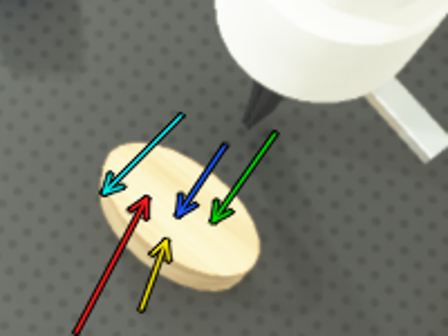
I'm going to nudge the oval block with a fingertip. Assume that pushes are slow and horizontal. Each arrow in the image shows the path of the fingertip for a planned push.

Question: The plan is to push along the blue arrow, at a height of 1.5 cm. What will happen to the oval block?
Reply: It slides along with almost no turn.
